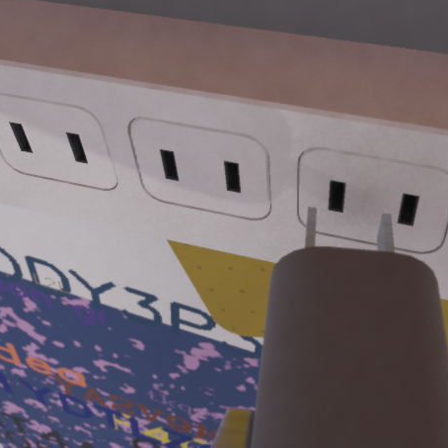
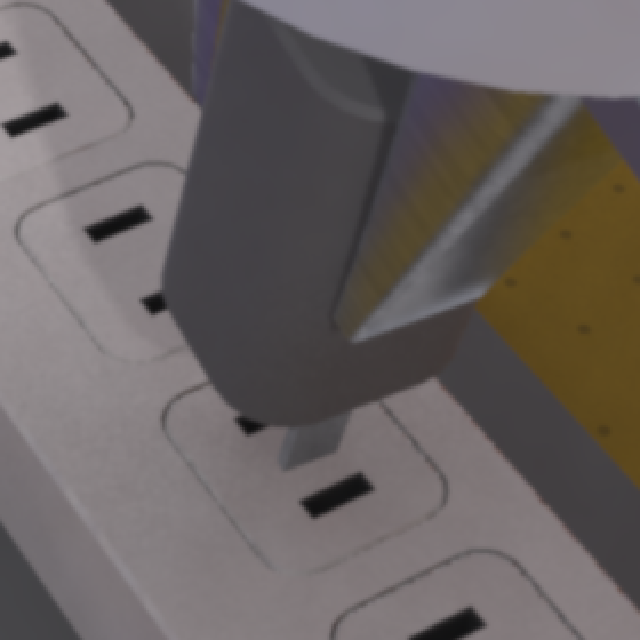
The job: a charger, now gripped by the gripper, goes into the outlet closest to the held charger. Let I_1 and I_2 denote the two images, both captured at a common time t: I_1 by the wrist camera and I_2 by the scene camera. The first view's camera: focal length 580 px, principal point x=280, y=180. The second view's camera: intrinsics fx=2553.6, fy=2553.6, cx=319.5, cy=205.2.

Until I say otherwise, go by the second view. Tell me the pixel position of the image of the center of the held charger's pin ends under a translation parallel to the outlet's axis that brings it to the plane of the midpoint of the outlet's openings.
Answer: x=275, y=436
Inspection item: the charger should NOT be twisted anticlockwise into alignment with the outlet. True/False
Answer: False
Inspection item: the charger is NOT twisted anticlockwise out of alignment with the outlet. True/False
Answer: True
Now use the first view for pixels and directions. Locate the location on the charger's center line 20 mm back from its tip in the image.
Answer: x=348, y=316
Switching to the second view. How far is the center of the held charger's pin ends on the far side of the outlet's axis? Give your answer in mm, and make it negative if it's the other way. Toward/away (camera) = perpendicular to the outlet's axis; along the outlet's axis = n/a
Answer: 2
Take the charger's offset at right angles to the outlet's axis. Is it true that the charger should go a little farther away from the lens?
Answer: No
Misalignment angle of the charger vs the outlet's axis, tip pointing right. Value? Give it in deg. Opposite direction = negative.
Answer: -9
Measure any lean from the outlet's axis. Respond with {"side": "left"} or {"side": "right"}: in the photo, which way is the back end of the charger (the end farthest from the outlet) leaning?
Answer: {"side": "right"}
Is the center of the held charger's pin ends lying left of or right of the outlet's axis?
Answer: left
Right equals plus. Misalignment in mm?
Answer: -3 mm
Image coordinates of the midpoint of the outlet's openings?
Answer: x=303, y=453
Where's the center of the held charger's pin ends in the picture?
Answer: x=276, y=408
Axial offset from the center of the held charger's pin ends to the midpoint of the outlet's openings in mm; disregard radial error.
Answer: 4 mm
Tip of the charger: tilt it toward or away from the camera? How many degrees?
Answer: Toward, 8°
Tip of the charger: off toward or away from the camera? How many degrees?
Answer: Away, 8°
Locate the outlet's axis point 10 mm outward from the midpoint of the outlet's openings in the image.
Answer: x=307, y=390
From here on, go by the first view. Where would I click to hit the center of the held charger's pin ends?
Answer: x=347, y=221
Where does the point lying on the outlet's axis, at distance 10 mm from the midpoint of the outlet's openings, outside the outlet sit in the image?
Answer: x=362, y=245
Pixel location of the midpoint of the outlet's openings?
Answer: x=372, y=203
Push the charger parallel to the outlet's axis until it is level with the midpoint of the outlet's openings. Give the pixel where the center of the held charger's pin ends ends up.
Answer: x=351, y=204
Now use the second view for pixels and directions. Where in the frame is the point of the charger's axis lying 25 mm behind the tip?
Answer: x=323, y=269
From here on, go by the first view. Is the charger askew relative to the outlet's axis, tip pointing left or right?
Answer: left
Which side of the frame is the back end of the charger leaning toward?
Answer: Right
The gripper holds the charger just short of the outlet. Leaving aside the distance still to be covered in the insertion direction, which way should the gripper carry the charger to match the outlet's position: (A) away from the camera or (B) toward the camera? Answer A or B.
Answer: B
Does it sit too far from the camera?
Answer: Yes.
